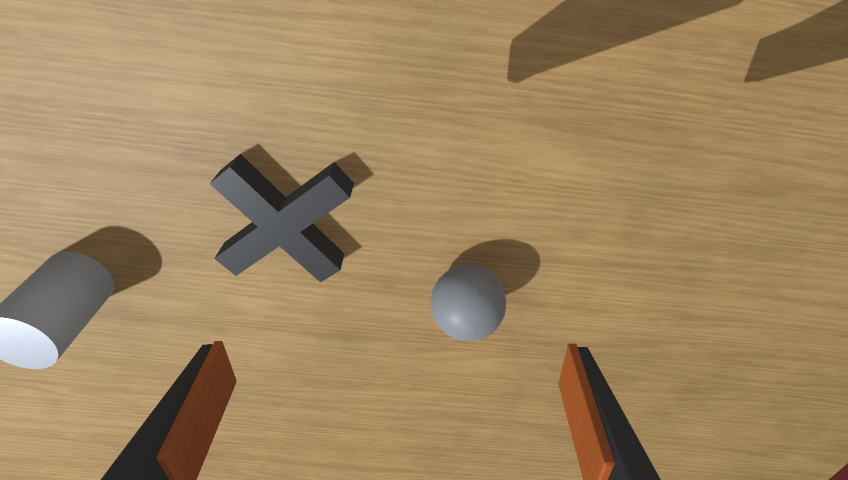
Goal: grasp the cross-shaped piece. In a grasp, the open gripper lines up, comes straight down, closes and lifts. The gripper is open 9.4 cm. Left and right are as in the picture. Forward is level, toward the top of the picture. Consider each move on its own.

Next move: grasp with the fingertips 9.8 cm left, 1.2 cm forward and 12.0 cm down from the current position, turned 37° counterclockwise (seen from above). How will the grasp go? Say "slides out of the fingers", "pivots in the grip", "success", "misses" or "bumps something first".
misses

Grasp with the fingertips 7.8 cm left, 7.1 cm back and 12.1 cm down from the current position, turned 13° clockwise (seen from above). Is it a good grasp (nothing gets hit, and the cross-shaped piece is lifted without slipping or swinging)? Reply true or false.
false
